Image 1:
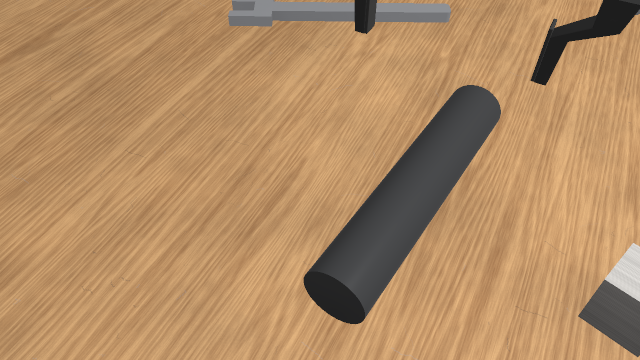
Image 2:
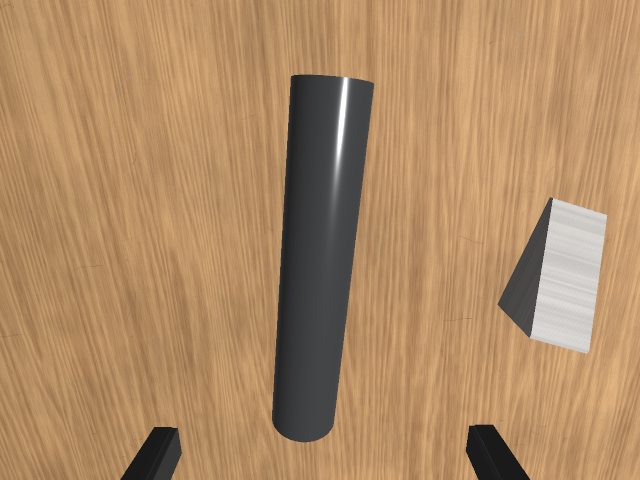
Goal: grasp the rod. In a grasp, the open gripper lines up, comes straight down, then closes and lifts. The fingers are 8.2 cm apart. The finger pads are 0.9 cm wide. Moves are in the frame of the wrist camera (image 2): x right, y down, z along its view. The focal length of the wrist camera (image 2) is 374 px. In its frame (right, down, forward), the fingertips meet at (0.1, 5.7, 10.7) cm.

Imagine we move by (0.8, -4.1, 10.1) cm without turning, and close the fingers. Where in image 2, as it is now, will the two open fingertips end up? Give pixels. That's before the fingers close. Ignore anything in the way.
(262, 269) and (409, 267)

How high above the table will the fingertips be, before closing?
1.6 cm

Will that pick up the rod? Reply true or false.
true

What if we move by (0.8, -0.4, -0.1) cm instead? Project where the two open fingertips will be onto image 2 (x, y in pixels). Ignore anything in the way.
(208, 428) and (497, 426)

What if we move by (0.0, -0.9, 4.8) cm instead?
(223, 357) and (421, 355)
